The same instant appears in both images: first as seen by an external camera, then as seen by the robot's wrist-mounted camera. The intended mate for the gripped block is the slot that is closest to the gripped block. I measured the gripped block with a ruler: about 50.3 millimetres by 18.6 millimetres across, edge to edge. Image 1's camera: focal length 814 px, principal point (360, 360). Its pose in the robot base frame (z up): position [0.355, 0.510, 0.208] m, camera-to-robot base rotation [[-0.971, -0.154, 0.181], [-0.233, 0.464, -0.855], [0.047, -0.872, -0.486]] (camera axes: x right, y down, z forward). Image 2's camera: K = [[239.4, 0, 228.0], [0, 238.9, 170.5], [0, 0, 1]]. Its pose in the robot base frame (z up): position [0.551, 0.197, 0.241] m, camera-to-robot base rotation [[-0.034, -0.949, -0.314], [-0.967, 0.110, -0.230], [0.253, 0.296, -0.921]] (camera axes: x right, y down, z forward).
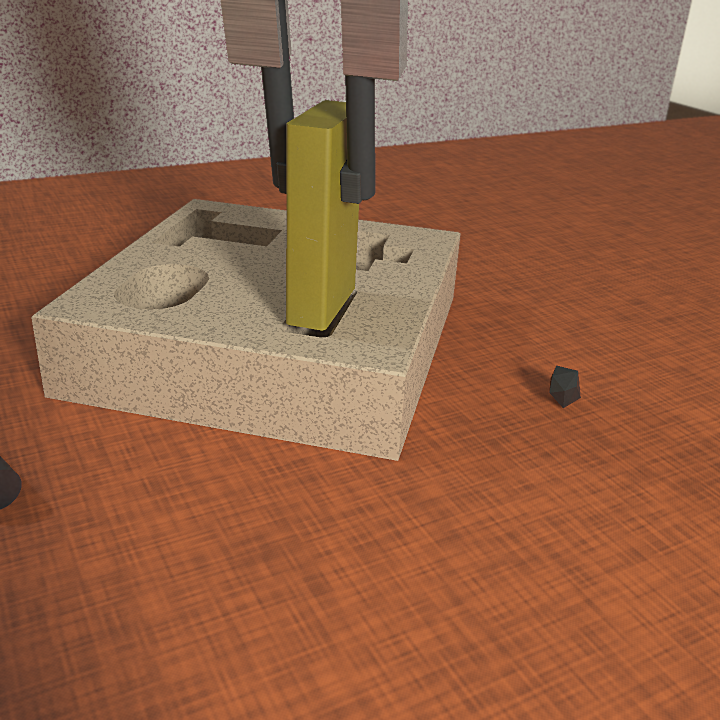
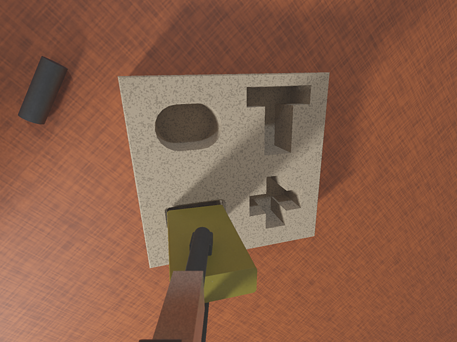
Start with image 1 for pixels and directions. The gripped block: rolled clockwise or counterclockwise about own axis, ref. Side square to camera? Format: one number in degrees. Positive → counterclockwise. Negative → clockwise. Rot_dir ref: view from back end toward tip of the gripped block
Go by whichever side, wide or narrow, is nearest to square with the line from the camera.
-17

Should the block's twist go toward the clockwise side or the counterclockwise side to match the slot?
counterclockwise

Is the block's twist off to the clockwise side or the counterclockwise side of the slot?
clockwise

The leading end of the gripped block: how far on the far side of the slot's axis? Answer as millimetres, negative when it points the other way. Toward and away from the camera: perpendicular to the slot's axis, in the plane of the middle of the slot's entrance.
-1.0
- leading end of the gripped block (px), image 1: (322, 304)
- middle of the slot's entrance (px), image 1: (320, 308)
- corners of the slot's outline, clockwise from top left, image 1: (315, 284), (354, 290), (326, 336), (283, 329)
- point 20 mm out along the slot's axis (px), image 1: (321, 268)
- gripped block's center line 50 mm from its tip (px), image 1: (325, 200)
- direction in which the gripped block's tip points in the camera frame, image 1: [-0.05, 0.87, 0.49]
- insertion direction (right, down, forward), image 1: [-0.05, 0.87, 0.49]
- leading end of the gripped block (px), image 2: (196, 216)
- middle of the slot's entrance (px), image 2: (196, 214)
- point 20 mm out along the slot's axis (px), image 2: (199, 225)
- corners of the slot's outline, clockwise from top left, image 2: (166, 208), (223, 200), (224, 219), (169, 228)
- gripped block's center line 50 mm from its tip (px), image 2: (205, 249)
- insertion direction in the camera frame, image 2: [-0.25, -0.30, 0.92]
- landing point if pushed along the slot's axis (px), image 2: (195, 215)
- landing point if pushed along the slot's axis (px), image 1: (322, 309)

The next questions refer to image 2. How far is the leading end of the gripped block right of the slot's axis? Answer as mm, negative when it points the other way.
-0.9

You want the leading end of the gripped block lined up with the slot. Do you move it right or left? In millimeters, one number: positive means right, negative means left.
0.9
